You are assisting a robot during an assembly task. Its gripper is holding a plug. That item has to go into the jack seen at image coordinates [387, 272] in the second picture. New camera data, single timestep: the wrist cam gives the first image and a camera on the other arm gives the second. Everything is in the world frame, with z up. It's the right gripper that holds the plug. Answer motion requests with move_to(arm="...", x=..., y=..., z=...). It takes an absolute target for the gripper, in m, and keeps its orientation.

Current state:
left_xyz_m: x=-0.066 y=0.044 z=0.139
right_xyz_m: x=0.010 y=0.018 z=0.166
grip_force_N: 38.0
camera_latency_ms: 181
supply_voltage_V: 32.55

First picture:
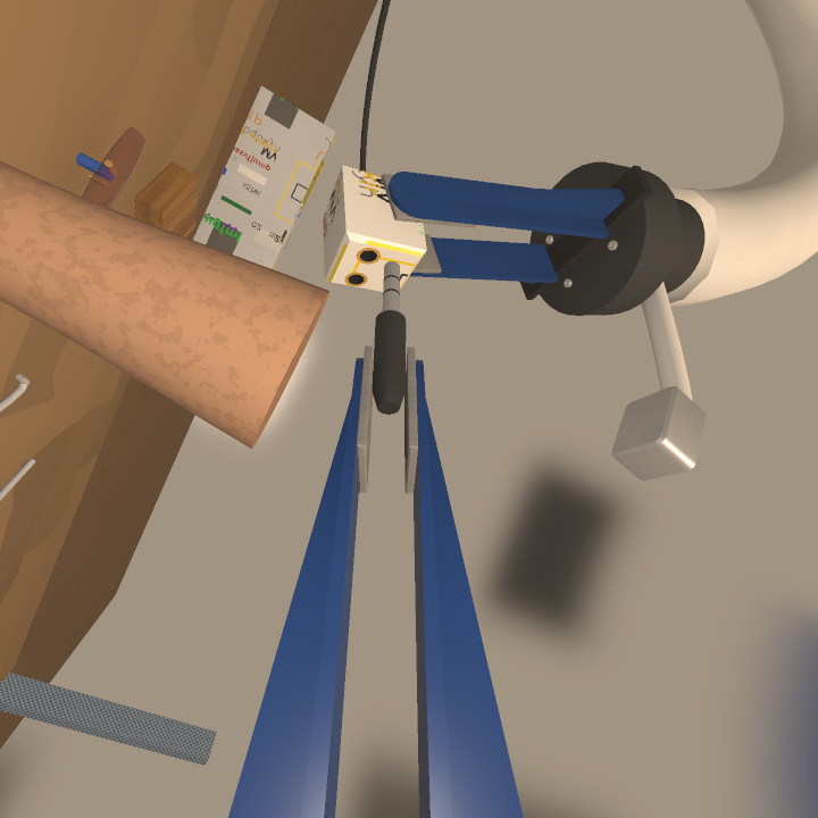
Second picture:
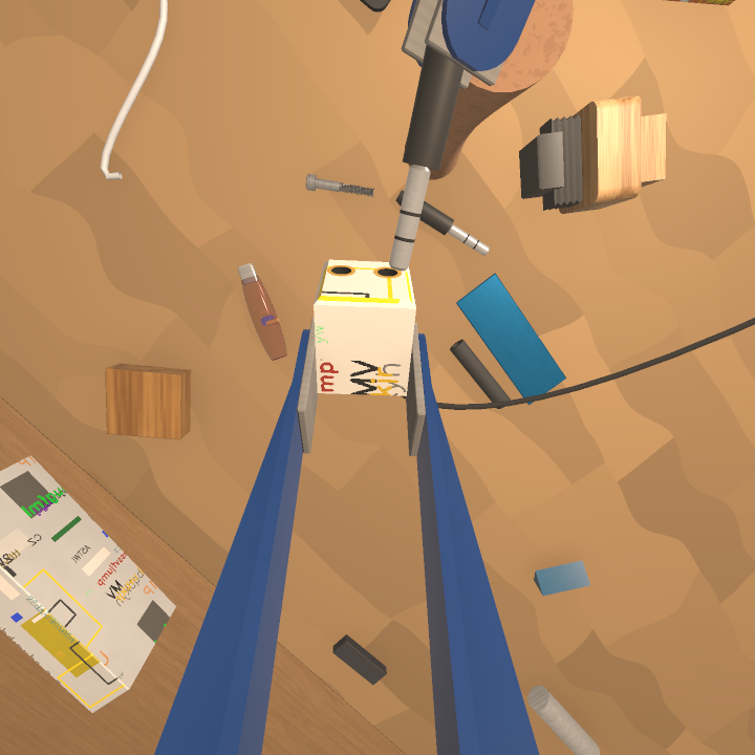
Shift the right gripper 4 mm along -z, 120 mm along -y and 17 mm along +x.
move_to(arm="right", x=0.027, y=-0.102, z=0.162)
